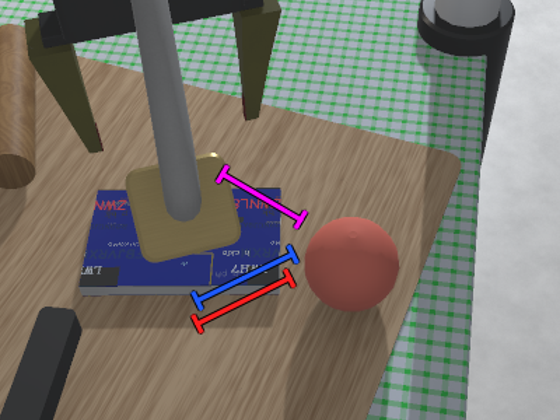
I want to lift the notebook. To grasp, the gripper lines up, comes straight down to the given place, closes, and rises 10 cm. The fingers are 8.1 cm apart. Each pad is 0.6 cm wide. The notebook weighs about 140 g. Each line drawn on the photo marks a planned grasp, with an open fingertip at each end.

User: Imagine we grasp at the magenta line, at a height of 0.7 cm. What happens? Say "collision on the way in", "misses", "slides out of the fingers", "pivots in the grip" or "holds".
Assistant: slides out of the fingers
